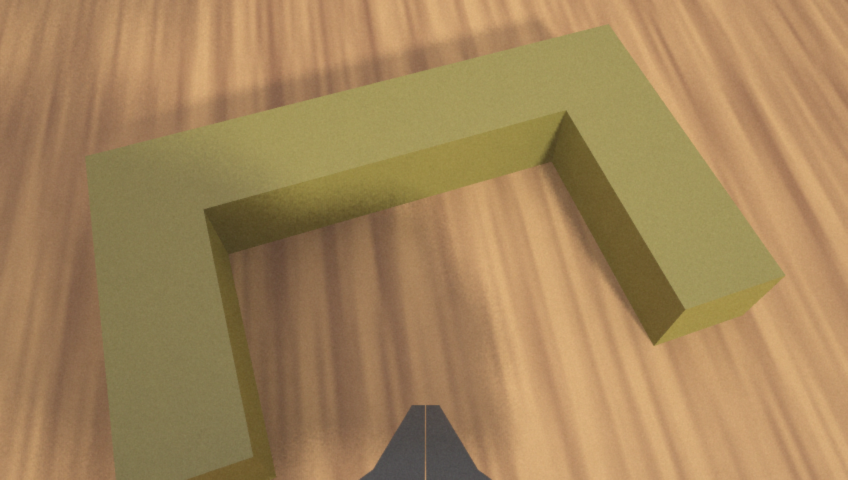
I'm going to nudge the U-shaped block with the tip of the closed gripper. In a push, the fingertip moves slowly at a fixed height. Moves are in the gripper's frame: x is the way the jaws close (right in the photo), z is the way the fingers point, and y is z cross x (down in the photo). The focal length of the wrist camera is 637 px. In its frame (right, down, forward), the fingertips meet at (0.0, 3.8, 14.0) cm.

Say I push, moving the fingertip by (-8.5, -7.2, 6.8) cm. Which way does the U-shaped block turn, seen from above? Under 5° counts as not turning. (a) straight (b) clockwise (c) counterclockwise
b

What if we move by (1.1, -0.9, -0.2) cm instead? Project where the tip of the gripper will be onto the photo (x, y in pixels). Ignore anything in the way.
(474, 376)
